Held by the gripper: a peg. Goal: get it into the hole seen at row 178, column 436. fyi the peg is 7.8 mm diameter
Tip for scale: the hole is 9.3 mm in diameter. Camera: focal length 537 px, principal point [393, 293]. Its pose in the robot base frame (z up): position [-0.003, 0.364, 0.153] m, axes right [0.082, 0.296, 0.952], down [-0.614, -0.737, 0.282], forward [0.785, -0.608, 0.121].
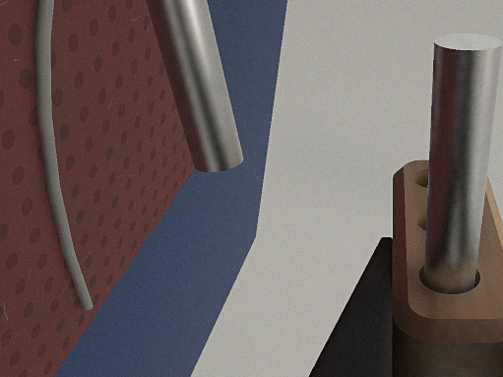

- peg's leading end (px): [218, 162]
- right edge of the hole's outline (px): [458, 177]
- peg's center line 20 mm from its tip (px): [183, 25]
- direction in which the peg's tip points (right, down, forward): [0.05, 0.80, 0.60]
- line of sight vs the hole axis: 64.1°
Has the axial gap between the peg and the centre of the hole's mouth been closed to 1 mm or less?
no
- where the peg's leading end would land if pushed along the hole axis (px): [232, 224]
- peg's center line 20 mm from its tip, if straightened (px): [189, 26]
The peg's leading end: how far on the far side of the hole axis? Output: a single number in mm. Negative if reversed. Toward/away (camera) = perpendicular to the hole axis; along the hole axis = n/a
-14.0
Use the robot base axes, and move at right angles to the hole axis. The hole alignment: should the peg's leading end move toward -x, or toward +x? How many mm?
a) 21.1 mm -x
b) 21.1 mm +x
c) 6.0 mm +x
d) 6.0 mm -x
b
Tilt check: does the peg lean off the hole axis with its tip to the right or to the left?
right
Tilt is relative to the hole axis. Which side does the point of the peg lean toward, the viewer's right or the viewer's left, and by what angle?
The viewer's right, 2.9°
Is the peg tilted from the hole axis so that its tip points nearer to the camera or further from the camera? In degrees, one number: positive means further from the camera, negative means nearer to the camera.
-1.8
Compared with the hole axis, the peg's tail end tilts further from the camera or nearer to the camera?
further
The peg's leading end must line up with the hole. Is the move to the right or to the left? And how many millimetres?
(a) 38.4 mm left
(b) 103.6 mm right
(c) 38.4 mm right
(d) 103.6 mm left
c
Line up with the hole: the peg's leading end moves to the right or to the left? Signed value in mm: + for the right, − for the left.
+38.4
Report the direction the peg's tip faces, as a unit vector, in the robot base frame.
[-0.02, -0.94, 0.35]
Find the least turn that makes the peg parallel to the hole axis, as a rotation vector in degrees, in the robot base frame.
[3, 0, 1]
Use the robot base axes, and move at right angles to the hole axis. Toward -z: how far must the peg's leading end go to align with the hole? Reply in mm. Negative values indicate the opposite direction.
-33.5
